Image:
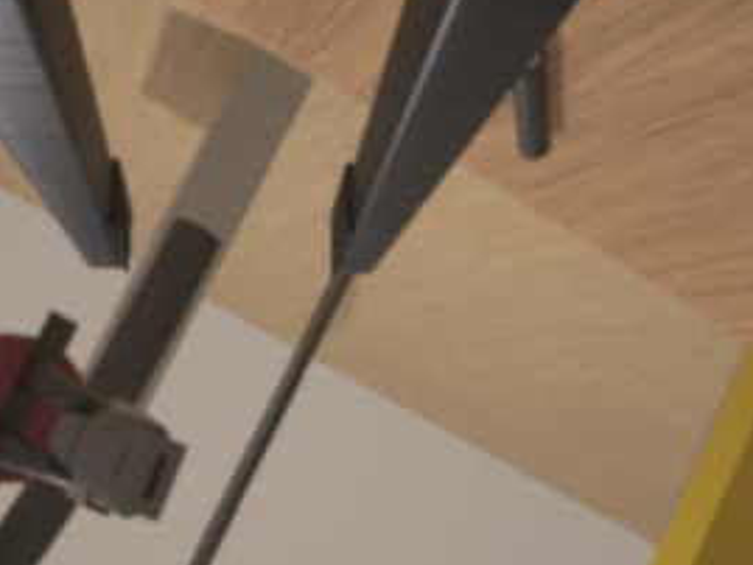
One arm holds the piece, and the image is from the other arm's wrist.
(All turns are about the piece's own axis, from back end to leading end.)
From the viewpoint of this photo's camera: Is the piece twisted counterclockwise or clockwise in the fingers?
counterclockwise
